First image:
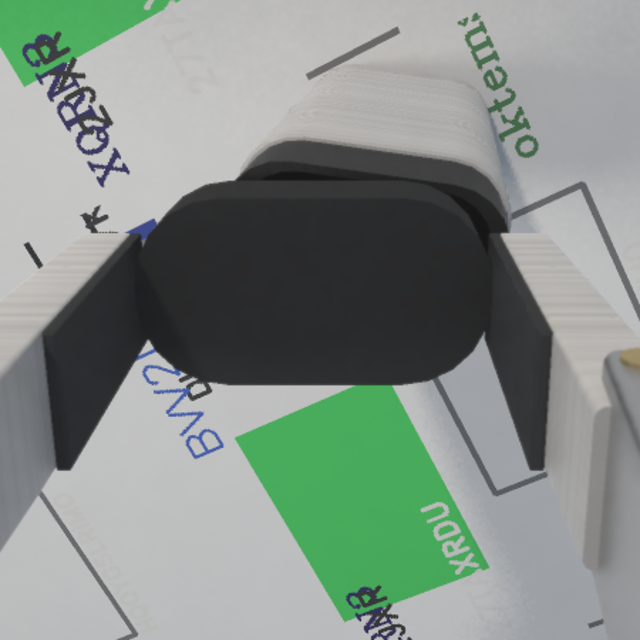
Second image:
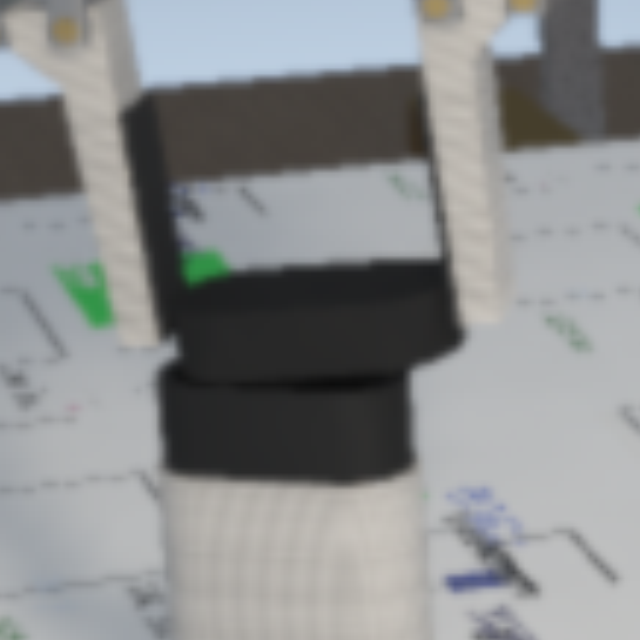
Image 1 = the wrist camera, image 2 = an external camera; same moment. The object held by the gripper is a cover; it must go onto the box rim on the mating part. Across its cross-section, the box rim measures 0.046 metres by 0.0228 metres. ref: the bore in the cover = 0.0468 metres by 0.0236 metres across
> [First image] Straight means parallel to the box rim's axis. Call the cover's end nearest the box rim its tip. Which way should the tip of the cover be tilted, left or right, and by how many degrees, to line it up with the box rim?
Right, 4.0 degrees
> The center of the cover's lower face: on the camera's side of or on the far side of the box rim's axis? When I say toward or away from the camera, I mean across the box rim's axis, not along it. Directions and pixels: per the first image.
far side
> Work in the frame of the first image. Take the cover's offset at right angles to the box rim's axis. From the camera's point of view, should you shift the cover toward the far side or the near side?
The near side
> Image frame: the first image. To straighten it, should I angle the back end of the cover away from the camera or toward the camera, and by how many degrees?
Away from the camera, 3.1 degrees
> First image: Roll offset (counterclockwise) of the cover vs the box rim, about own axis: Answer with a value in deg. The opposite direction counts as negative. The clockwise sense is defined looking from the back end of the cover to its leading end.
7.2
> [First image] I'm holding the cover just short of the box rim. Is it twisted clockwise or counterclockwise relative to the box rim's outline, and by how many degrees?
Counterclockwise, 7.2 degrees.
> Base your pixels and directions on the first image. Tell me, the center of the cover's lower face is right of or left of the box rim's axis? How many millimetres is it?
left, 5.4 mm
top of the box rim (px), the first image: (363, 243)
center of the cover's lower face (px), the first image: (317, 269)
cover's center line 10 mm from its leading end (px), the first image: (314, 288)
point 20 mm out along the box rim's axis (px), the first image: (351, 285)
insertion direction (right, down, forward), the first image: [0.08, -0.34, 0.94]
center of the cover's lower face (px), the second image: (324, 353)
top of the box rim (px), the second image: (282, 371)
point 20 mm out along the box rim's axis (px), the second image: (274, 265)
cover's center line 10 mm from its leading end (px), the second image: (316, 301)
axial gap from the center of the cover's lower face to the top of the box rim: 2.4 mm
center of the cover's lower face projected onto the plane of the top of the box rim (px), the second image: (325, 365)
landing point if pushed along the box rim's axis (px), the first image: (319, 264)
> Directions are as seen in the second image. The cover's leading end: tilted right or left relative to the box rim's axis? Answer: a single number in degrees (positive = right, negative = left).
5.0
